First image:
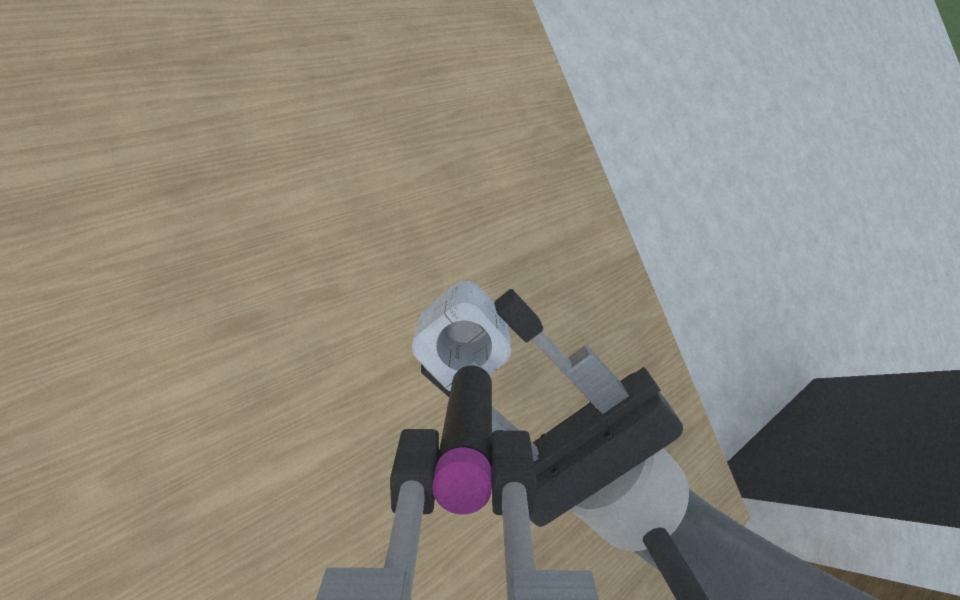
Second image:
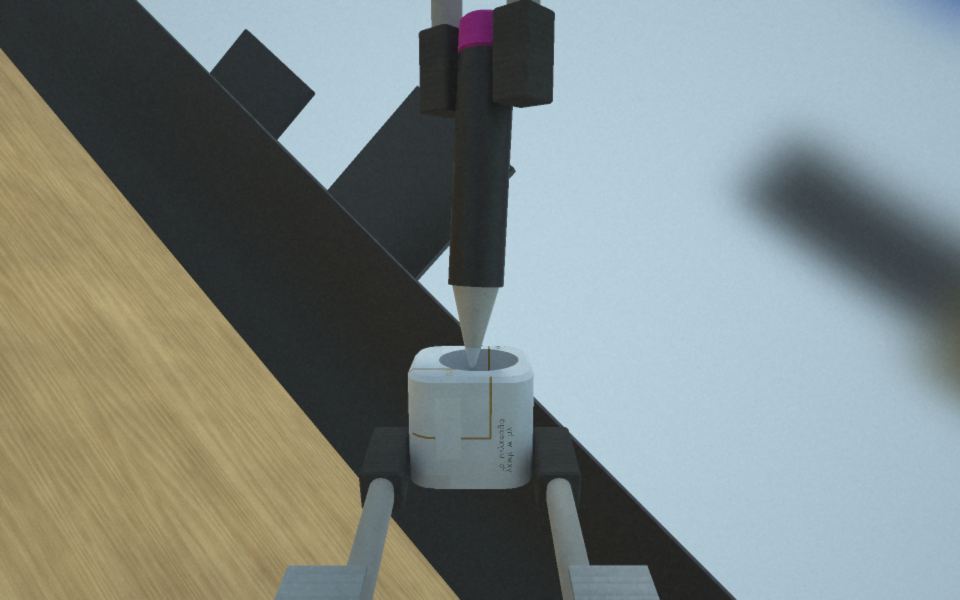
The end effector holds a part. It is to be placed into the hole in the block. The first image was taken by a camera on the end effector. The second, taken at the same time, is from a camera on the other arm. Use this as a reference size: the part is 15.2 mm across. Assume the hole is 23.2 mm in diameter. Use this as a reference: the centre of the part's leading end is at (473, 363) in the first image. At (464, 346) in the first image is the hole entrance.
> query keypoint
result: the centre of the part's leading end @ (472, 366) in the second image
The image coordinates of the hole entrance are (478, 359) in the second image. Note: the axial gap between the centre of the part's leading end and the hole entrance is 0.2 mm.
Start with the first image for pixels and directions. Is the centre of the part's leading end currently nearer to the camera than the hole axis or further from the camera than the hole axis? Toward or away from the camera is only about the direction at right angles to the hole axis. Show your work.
The first image: leading end at (473, 363), hole at (464, 346)
The second image: leading end at (472, 366), hole at (478, 359)
Let g be the gap along the axis, d the offset away from the first image's camera, and s the offset to the right in the first image
s ≈ 4.4 mm
In the first image it looks 6.8 mm out along the axis: 0.42 g + 0.91 d - 0.02 s = 6.8
In the second image it looks -2.1 mm out along the axis: 0.96 g - 0.21 d - 0.19 s = -2.1
Solving: g = 0.3 mm, d = 7.4 mm
Answer: Further
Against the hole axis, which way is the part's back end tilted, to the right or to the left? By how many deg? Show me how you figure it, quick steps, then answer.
Leading end at (473, 363)
50 mm back along its center line: (468, 416)
If it were straight, that would be at (472, 430)
The difference has a component of 4.2 px to the left
At about 3.02 px/mm, that's 4.2 / 3.02 = 1.4 mm
Its back end leans asin(1.4 / 50) = 2° that way, so its leading end points to the right
Answer: Left, 2 degrees
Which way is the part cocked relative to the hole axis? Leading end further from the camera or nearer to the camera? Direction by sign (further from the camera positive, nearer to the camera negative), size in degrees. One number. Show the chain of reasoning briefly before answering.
If it were straight, the part would be seen about 26° from end-on
It's seen about 21° from end-on
Its back end leans 26 - 21 = 5° nearer to the camera, so its leading end points further from the camera
Answer: 5
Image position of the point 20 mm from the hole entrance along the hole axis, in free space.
(462, 368)
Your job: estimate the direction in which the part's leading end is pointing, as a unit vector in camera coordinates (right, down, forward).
[0.02, -0.24, 0.97]
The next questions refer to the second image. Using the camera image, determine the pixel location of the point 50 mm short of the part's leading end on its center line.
(480, 183)
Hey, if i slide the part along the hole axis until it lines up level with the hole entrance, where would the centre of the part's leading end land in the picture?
(472, 367)
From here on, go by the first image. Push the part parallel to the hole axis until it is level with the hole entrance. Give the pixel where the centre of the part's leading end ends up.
(473, 363)
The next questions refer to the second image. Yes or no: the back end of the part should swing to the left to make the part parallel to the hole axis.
Yes
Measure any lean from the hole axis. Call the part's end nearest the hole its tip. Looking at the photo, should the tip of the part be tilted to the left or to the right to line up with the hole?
To the right.
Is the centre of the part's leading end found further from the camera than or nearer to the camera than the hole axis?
Nearer
